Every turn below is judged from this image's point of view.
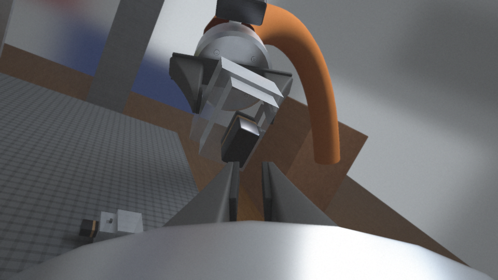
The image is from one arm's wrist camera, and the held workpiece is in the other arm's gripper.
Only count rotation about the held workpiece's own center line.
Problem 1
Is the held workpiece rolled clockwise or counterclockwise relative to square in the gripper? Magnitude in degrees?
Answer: clockwise, 16°
